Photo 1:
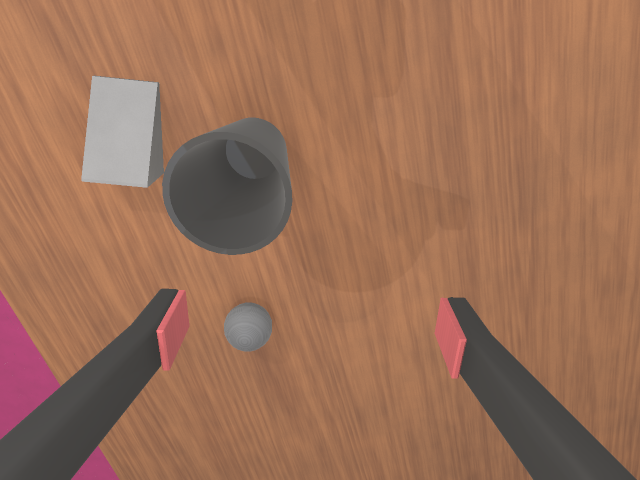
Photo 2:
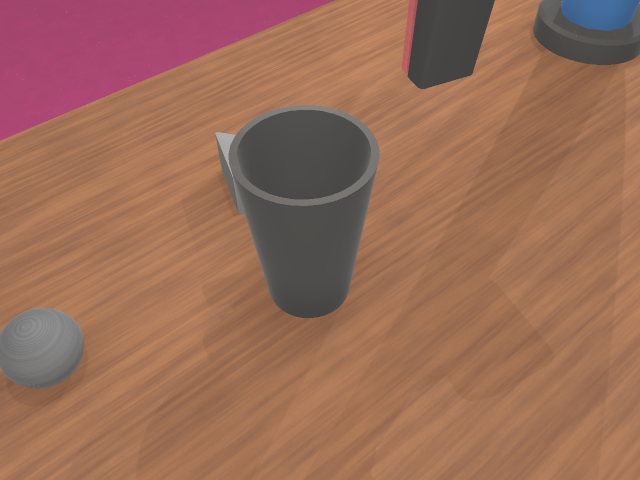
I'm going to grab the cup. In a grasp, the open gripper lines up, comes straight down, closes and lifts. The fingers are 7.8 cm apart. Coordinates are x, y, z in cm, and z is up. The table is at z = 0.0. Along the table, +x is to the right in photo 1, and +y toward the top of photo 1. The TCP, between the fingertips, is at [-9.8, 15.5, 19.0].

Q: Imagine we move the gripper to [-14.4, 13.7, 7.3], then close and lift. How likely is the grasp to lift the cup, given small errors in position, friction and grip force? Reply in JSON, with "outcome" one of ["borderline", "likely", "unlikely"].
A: {"outcome": "borderline"}

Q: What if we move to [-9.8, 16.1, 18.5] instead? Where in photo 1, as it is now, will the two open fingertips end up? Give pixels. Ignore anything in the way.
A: [190, 282] and [435, 289]

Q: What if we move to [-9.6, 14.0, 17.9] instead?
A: [208, 326] and [431, 333]

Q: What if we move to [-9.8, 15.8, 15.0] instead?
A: [214, 243] and [414, 249]

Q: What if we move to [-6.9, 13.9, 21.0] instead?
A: [278, 394] and [549, 402]
